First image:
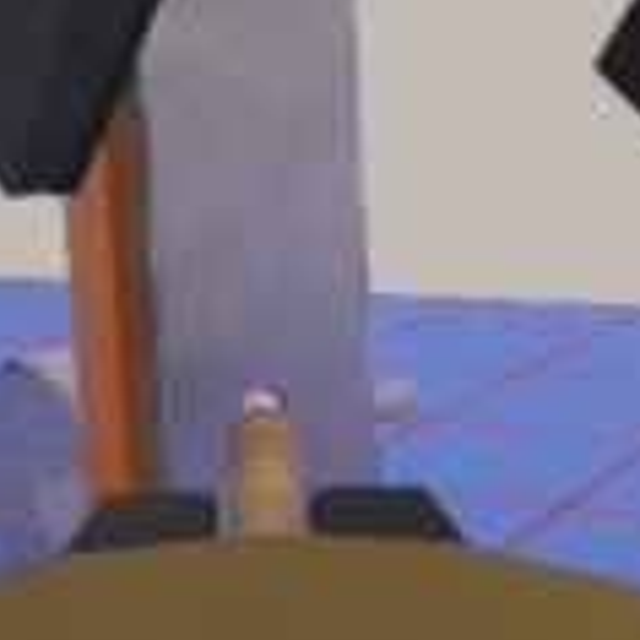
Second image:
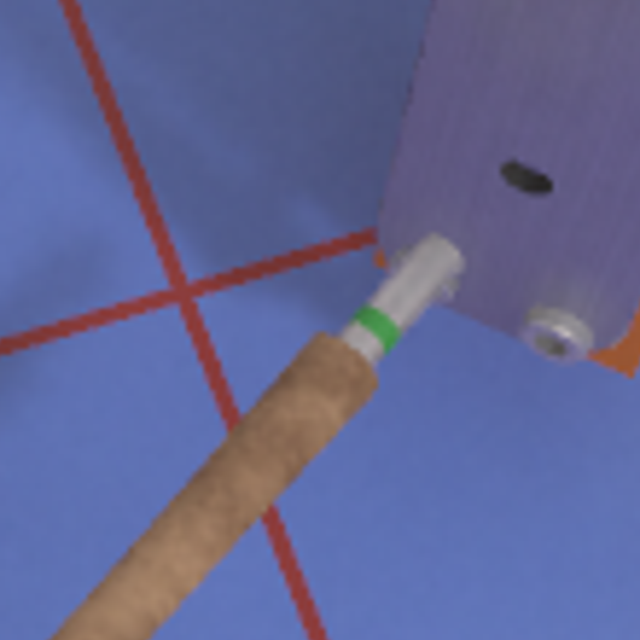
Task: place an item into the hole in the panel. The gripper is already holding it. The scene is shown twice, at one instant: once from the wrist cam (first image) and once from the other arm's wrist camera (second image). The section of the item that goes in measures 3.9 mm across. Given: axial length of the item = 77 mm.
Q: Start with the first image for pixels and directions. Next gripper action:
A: Swing the item's tail end 13° right, pivoting on its tip. Move the item 3.2 mm right and 2.2 mm toward the bottom of the picture. Then guide it straight in.
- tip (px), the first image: (260, 409)
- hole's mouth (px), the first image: (266, 407)
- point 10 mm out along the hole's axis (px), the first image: (288, 427)
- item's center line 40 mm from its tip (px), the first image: (263, 516)
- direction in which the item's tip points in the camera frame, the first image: [0.00, -0.16, 0.99]
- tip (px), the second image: (444, 251)
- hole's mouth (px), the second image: (526, 178)
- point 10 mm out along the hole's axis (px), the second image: (477, 276)
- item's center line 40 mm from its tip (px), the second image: (121, 614)
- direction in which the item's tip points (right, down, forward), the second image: [0.65, -0.71, 0.28]
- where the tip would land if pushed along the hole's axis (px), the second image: (496, 148)
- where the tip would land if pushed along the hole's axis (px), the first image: (237, 389)
